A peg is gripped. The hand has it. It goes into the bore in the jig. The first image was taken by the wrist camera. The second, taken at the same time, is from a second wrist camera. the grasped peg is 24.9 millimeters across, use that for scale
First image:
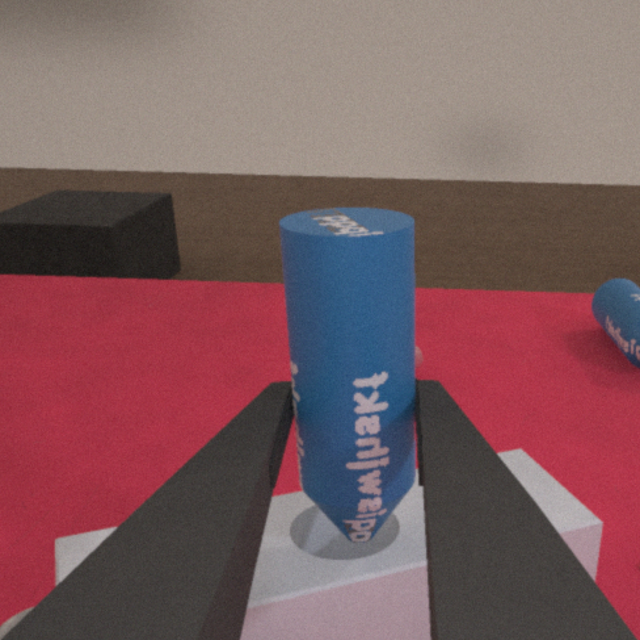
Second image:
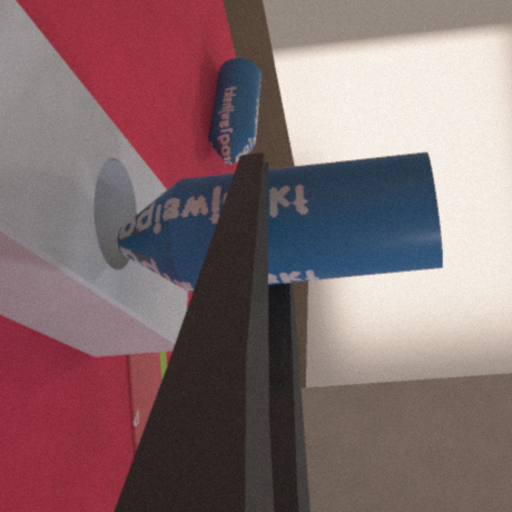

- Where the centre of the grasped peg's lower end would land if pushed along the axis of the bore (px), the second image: (117, 241)
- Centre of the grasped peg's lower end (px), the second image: (122, 240)
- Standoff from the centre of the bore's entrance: 1 mm
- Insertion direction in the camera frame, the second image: [-0.99, 0.11, 0.08]
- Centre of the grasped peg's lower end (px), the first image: (360, 535)
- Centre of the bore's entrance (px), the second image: (117, 213)
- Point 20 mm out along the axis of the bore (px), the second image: (203, 205)
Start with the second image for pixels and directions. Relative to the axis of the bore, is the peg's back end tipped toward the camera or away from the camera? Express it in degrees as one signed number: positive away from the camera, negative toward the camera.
-1
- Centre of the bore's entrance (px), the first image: (345, 527)
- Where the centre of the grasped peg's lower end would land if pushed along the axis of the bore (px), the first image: (360, 540)
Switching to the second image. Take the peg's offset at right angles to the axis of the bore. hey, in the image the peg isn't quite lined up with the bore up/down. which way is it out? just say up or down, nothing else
down
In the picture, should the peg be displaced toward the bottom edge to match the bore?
No
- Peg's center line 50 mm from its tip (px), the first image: (351, 321)
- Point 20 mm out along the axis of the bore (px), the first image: (342, 450)
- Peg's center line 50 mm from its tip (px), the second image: (344, 218)
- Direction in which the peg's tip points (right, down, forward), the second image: [-0.99, 0.12, 0.09]
